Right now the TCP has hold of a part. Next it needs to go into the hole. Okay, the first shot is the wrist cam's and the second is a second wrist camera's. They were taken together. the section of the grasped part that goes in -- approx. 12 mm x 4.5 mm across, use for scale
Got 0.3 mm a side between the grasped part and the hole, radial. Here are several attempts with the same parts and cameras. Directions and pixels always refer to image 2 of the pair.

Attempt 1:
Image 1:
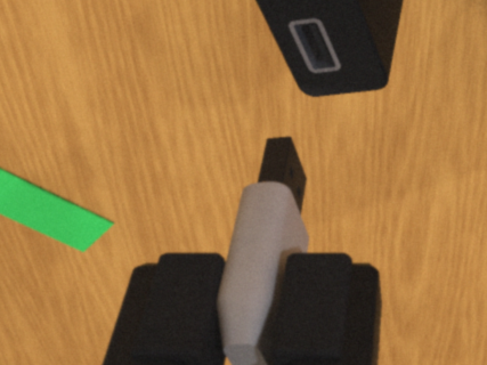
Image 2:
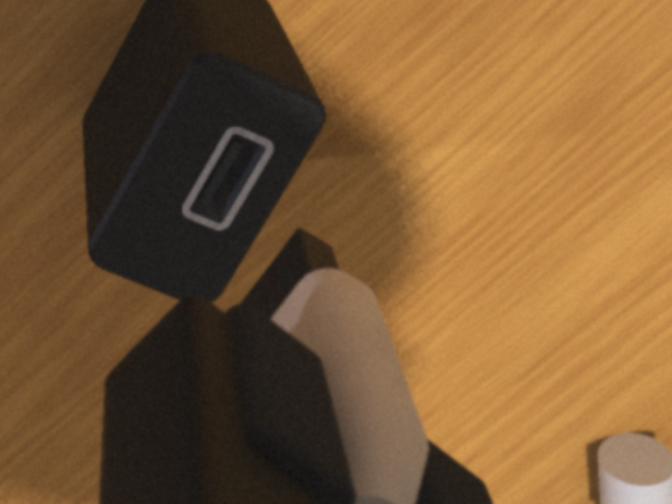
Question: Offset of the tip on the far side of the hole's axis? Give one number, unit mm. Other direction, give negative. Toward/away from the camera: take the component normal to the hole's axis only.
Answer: -1.5
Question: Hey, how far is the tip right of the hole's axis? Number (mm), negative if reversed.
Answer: 2.8
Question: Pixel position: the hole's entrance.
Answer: [227, 179]

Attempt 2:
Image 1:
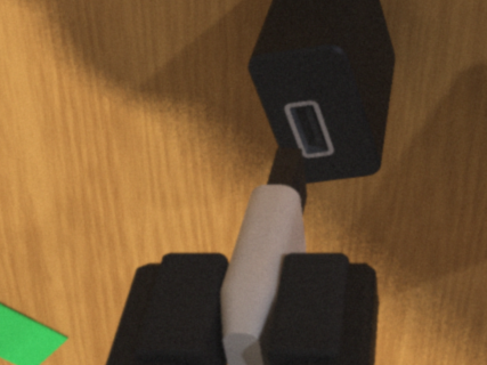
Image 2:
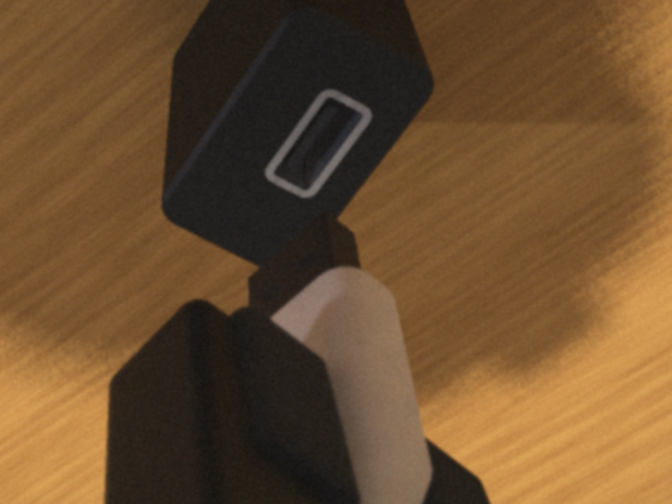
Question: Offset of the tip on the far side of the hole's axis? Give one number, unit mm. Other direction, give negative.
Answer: 2.9
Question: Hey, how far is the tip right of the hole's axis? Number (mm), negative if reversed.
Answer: -3.5
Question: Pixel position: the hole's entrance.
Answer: [317, 144]

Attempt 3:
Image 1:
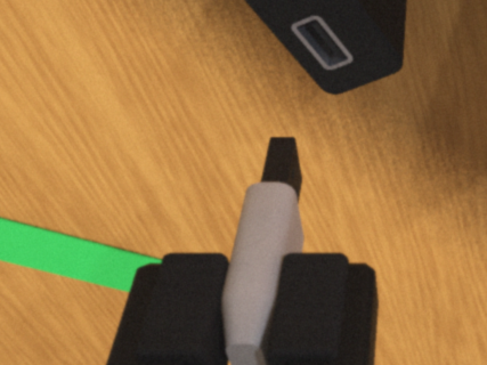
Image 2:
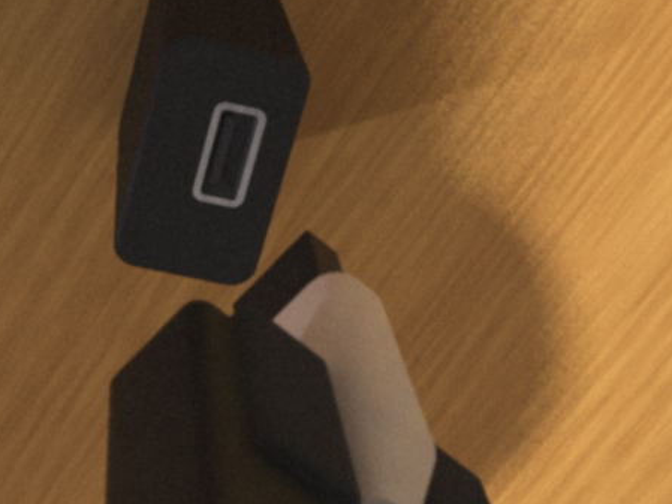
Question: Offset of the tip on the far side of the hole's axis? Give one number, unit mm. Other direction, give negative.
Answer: 1.5
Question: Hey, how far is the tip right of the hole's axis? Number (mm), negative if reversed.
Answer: 3.5
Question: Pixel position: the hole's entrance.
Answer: [229, 155]

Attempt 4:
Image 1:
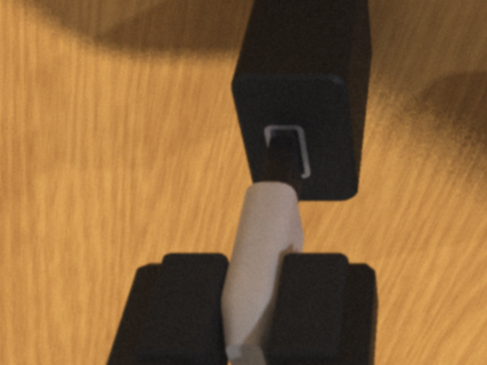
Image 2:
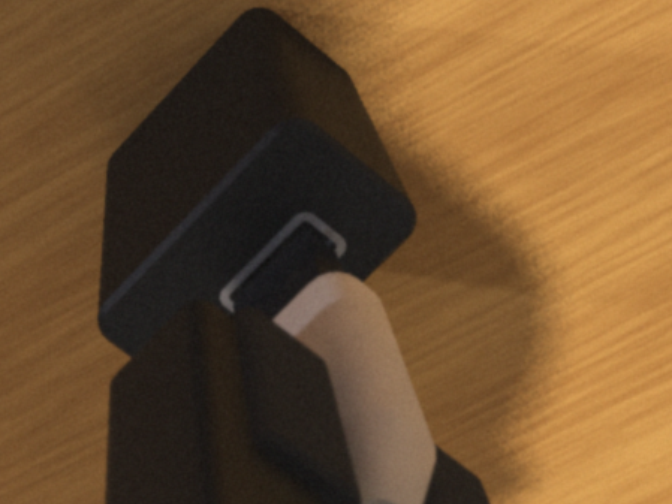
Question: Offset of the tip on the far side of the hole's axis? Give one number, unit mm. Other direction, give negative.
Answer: 0.0
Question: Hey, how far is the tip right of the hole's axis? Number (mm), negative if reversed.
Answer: 0.0
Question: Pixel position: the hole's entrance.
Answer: [282, 271]

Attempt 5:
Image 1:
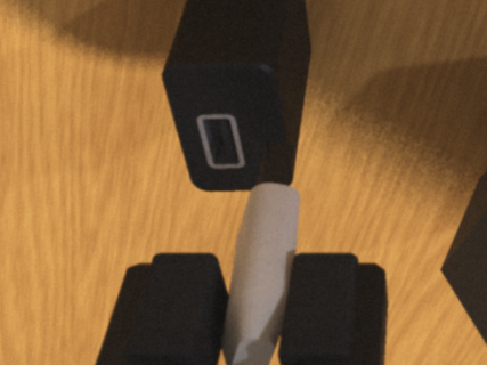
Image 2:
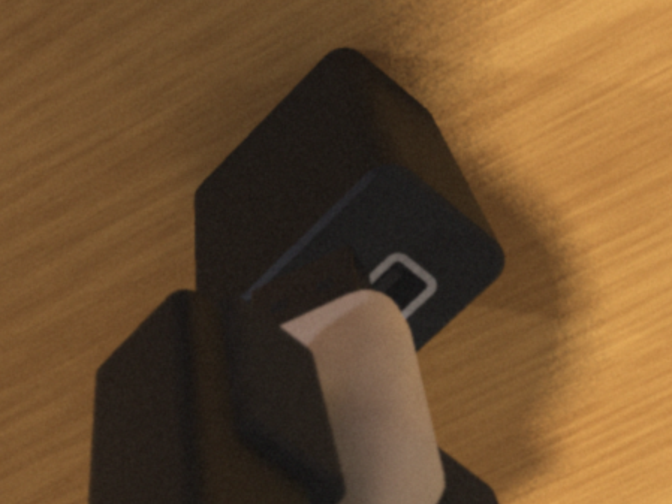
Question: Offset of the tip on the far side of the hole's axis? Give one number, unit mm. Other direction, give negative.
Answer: -8.6
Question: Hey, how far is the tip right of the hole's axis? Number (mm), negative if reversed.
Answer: -6.2
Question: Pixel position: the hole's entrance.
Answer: [374, 308]

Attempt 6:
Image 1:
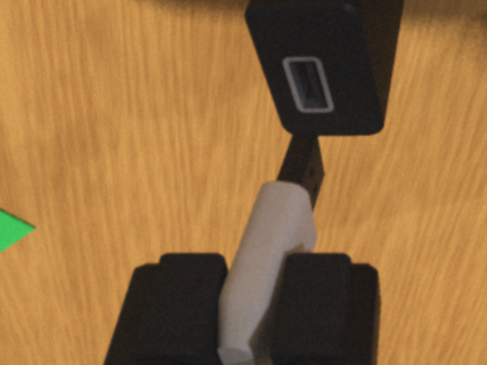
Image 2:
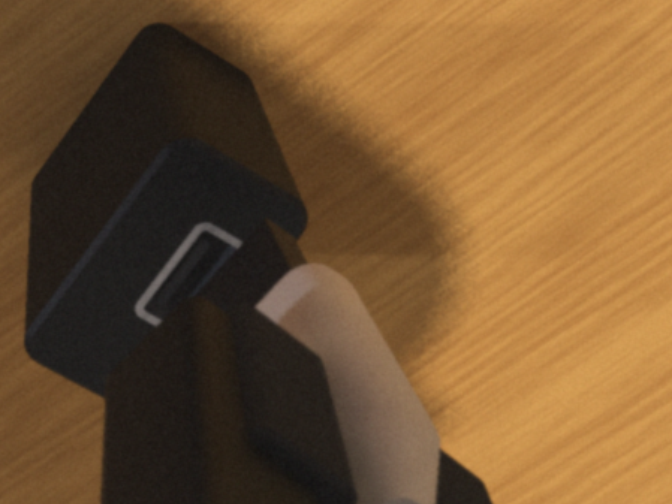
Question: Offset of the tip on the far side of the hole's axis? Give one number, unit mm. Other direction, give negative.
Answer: -5.6
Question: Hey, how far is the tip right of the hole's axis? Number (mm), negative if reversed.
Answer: 6.0
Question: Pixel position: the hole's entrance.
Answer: [190, 279]
